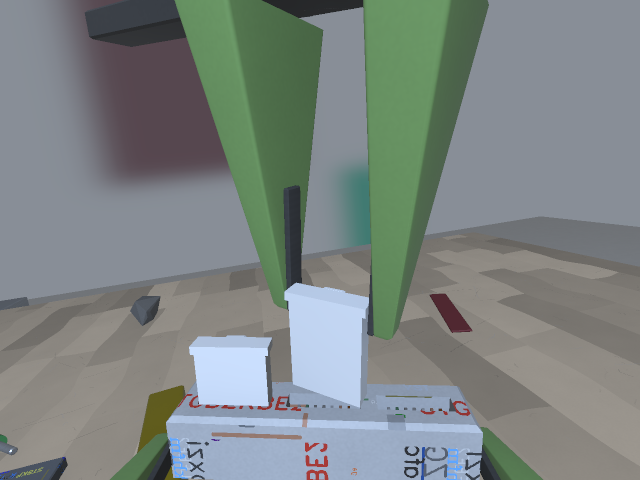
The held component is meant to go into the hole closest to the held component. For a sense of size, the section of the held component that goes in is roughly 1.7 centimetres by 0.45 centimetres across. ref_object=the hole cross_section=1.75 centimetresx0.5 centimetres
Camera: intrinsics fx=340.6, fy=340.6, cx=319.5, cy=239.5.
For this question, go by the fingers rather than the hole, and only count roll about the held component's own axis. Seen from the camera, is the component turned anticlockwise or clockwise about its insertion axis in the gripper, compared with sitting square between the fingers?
Anticlockwise

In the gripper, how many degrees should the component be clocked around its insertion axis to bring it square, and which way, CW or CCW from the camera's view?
3° CW

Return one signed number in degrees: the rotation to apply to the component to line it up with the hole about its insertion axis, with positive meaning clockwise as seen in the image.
-22

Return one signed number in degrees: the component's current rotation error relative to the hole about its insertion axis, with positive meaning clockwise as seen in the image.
22

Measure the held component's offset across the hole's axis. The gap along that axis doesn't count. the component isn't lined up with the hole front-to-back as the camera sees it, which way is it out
forward, toward the camera

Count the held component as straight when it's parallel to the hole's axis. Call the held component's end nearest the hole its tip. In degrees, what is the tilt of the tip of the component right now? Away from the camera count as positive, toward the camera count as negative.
+7°

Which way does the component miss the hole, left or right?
right

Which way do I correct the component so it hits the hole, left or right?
left

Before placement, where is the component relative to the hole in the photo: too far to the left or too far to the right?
It's too far to the right.
